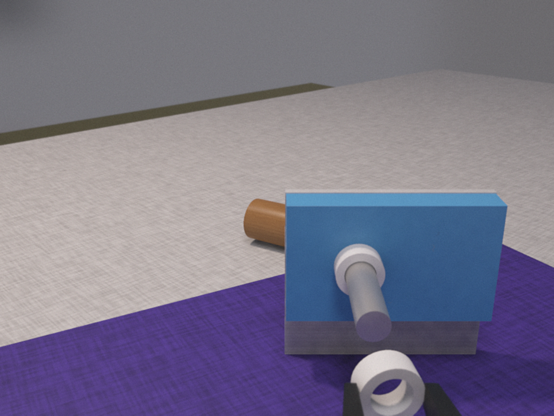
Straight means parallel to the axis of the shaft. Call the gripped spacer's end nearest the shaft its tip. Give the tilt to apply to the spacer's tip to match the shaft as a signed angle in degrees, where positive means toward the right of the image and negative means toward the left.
+8°
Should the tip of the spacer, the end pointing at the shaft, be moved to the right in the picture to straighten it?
Yes
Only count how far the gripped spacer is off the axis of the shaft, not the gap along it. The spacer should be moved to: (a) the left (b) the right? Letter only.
b
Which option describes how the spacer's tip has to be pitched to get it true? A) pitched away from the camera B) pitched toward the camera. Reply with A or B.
A
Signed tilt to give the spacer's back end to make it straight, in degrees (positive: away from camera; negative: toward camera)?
-3°
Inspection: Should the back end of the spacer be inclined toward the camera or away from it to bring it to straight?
The back end should be inclined 3° toward the camera.
